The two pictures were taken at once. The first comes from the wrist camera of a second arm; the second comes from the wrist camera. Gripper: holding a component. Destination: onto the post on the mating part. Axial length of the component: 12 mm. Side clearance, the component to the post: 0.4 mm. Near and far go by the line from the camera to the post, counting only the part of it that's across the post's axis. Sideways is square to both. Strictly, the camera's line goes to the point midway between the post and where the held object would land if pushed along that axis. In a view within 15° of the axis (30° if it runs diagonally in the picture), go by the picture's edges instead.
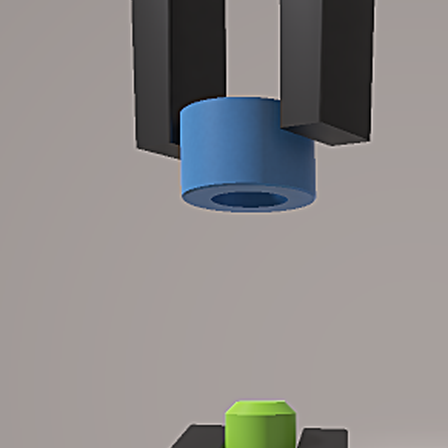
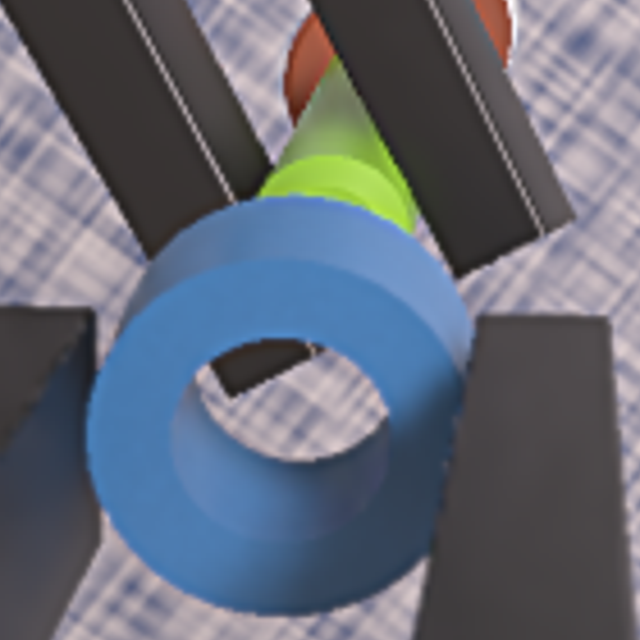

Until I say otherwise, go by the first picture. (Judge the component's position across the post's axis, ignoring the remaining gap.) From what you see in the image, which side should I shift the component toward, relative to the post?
The right
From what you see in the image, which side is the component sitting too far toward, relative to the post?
The left
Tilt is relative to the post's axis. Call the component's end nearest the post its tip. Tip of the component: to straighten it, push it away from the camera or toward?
Away
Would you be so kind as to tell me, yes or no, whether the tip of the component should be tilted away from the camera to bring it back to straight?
Yes
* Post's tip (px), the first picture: [261, 401]
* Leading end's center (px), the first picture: [249, 199]
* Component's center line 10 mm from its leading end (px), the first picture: [248, 132]
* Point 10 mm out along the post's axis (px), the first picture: [260, 333]
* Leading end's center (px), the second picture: [298, 364]
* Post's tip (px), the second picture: [327, 239]
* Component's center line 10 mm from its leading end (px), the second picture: [284, 426]
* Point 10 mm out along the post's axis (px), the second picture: [310, 280]
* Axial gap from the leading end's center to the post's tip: 30 mm
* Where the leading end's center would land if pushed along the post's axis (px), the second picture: [350, 230]
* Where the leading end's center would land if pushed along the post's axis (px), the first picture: [250, 401]
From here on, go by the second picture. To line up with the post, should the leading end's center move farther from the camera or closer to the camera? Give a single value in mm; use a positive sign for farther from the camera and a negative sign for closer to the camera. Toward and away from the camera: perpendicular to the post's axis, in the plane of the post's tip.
1
